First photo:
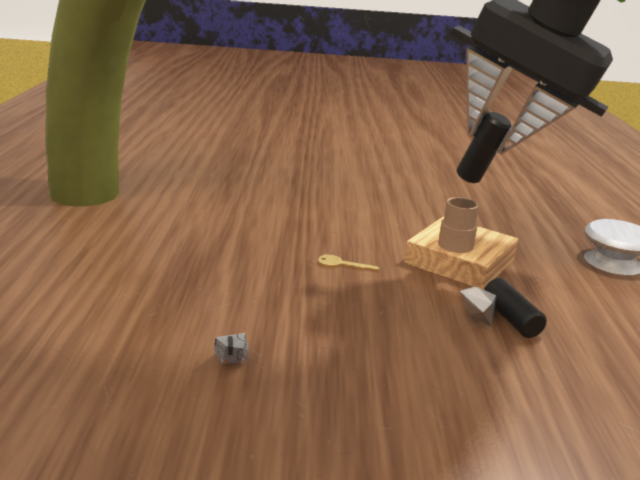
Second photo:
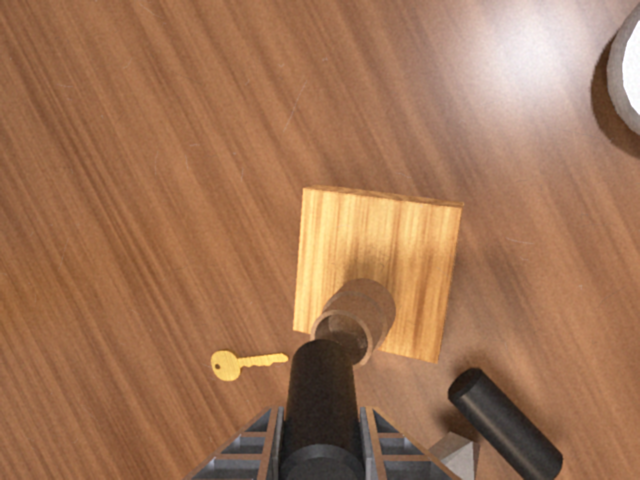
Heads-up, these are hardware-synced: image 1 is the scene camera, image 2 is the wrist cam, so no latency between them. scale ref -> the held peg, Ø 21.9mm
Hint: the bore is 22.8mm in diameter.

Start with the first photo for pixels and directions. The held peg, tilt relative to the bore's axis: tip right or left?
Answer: Left
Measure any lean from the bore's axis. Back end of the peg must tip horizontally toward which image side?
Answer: Left
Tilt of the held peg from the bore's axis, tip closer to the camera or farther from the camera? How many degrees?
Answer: Farther, 10°
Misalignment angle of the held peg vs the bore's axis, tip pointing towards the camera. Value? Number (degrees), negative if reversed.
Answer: -10
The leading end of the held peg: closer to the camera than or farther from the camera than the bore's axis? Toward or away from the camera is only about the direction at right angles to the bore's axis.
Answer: Farther
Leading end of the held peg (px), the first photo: [467, 176]
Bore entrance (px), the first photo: [462, 203]
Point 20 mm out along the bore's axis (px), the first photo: [466, 180]
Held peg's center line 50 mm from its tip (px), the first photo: [496, 125]
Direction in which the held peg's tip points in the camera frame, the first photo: [-0.31, 0.74, 0.59]
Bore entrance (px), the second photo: [340, 340]
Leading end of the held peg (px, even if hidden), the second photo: [321, 363]
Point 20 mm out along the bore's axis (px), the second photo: [324, 362]
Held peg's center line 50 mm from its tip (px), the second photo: [321, 466]
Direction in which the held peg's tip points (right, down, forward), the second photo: [0.02, -0.29, 0.96]
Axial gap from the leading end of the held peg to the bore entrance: 23.1 mm
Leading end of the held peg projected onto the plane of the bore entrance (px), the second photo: [340, 338]
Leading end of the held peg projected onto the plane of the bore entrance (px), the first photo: [463, 202]
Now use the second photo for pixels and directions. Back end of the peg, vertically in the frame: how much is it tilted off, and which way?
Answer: 4°, down
